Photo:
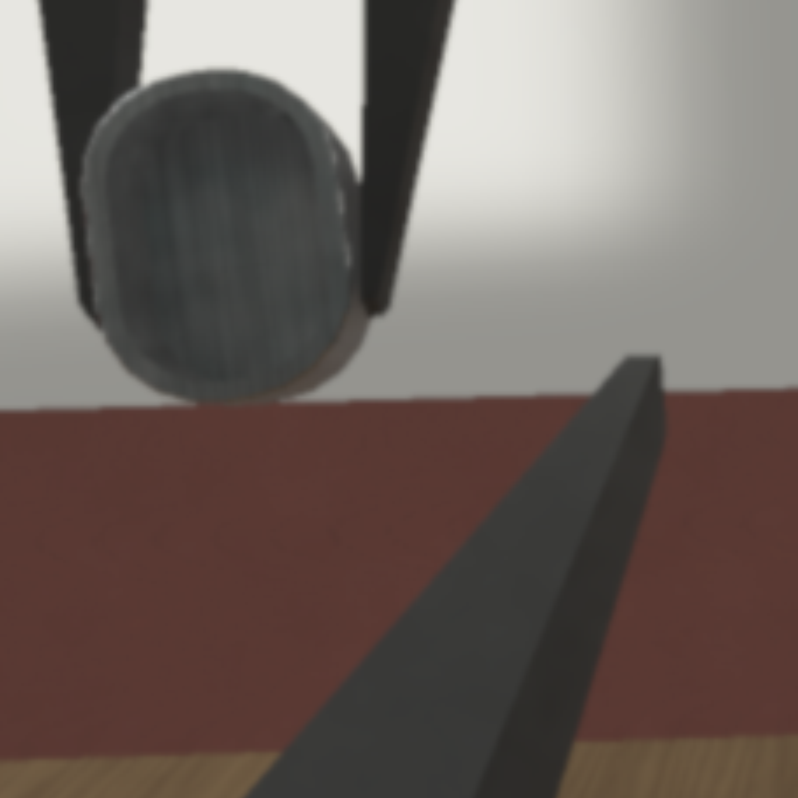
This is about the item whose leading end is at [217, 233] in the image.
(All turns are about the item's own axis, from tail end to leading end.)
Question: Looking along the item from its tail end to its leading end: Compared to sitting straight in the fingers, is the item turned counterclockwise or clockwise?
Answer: clockwise
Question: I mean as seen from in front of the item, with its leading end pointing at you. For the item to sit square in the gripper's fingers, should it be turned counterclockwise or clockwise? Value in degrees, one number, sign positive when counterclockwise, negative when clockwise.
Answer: -6
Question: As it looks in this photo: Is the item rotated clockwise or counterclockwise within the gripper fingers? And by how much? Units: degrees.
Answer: counterclockwise, 6°
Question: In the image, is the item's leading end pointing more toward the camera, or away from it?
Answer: toward
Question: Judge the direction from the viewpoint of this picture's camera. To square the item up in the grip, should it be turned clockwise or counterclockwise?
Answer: clockwise
